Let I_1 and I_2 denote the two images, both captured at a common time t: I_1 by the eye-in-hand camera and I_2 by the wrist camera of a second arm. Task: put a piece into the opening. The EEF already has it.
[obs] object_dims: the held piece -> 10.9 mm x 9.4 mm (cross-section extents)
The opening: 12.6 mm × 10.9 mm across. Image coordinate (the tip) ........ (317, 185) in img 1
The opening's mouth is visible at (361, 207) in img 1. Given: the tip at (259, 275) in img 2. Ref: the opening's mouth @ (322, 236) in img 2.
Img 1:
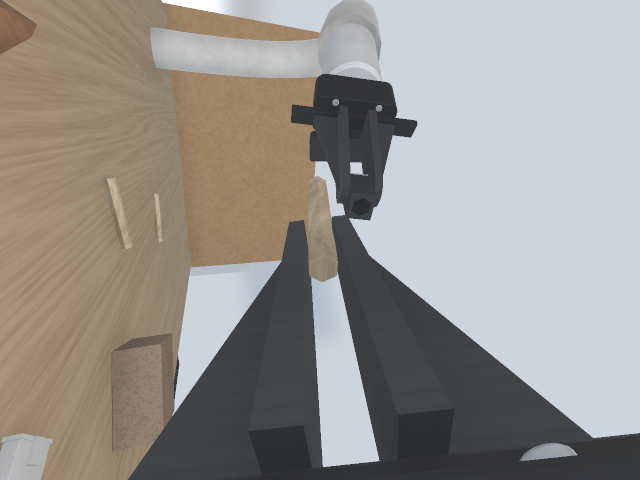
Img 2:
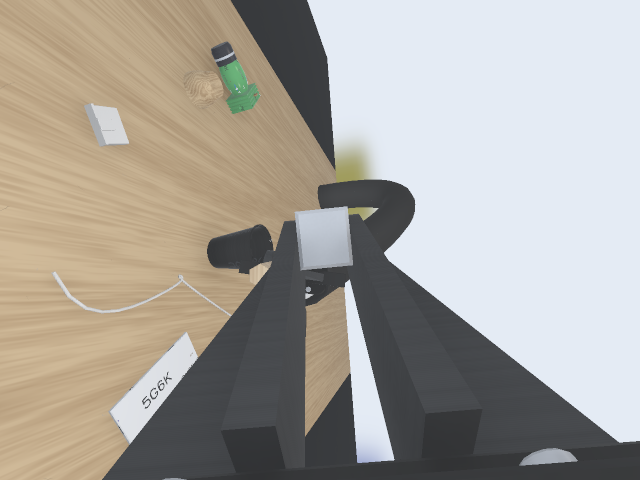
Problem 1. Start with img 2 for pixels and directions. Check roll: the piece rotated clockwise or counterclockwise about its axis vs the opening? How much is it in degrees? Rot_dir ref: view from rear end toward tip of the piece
counterclockwise, 6°

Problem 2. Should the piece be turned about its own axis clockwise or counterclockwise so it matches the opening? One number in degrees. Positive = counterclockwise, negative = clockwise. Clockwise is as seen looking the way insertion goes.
-6

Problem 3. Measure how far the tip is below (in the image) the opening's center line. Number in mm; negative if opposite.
+18.0

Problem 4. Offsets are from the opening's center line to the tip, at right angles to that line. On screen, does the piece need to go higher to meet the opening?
Yes

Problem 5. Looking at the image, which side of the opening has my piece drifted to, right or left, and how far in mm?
Left, 27.9 mm

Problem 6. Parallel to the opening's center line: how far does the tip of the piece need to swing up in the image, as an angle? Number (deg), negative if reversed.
-4

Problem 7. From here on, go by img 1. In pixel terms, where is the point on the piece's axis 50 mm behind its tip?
(320, 228)

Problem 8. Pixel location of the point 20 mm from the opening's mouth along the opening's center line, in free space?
(366, 224)

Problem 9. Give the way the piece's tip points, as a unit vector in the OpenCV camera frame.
[-0.01, -0.52, 0.86]

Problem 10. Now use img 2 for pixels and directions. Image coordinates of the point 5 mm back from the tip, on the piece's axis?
(262, 274)

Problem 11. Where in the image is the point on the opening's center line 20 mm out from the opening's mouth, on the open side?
(322, 235)

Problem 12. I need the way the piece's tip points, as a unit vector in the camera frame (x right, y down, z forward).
[-0.02, -0.04, -1.00]

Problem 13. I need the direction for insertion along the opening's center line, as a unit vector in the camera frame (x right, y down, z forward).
[-0.02, 0.03, -1.00]

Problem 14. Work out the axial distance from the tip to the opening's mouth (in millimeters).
7.5 mm

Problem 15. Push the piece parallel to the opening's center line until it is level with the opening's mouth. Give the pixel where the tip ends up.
(256, 278)

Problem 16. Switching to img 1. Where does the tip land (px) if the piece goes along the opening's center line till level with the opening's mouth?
(316, 179)

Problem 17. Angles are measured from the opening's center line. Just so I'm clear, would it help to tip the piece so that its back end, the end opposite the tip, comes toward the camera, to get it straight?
No

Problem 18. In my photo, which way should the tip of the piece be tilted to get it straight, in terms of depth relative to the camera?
Toward the camera
